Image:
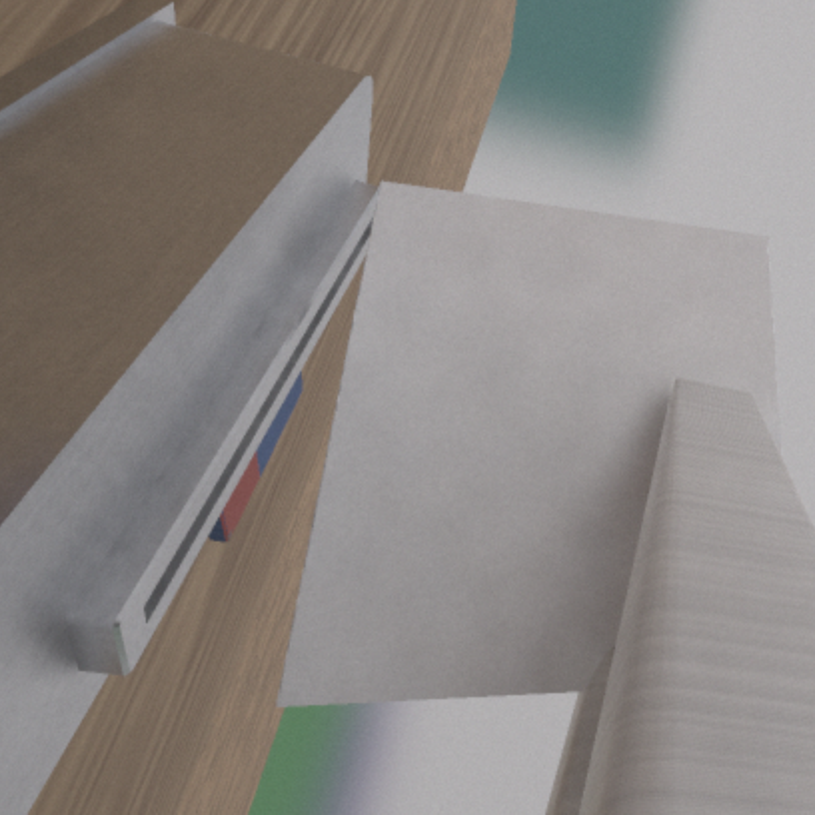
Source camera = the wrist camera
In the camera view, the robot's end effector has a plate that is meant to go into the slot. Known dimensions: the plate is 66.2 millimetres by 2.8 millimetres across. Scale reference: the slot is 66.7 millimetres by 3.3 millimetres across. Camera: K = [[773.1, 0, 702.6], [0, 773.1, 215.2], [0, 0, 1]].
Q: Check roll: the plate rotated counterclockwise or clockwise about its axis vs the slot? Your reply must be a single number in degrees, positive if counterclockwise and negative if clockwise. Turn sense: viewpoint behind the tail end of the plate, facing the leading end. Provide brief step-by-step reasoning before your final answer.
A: Across its leading end, its midline runs from (277, 704) to (380, 185)
Matched to the slot, that would run from (266, 677) to (377, 245)
So it's rolled about 26° counterclockwise
Answer: +26

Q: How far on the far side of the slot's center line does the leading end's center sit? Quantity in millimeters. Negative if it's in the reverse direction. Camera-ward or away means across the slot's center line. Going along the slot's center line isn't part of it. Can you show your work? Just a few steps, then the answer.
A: Leading end at (336, 406), slot at (289, 366)
Gap along the axis ≈ 7.7 mm
Pushed straight in, it lands at (274, 394)
Its miss has a component of 6.0 px toward the camera
Scale that way ≈ 2.12 px/mm
Offset = 6.0 / 2.12 = 2.8 mm
Answer: -2.8

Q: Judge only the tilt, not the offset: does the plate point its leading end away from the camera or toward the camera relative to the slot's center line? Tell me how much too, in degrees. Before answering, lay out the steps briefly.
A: If it were straight, the plate would be seen about 79° from end-on
It's seen about 85° from end-on
Its tail end leans 85 - 79 = 6° away from the camera, so its leading end points toward the camera
Answer: Toward, 6°

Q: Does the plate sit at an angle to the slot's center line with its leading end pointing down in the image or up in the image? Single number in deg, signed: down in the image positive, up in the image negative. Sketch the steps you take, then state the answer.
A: Leading end at (336, 406)
50 mm back along its center line: (698, 427)
If it were straight, that would be at (703, 473)
The difference has a component of 44.9 px up in the image
At about 7.15 px/mm, that's 44.9 / 7.15 = 6.3 mm
Its tail end leans asin(6.3 / 50) = 7° that way, so its leading end points down in the image
Answer: +7

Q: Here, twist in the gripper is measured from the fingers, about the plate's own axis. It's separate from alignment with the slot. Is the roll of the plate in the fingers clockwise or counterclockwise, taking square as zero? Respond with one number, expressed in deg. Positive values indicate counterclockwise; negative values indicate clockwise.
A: +26

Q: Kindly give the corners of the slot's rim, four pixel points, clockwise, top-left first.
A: (374, 213), (373, 228), (146, 624), (143, 607)

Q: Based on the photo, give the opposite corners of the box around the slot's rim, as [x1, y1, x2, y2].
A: [143, 213, 374, 624]

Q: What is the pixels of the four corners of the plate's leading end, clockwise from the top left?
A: (380, 181), (380, 190), (278, 703), (275, 706)

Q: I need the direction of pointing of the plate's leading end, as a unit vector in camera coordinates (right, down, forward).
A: [-0.94, -0.14, -0.31]

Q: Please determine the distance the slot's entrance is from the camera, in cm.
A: 11.9 cm
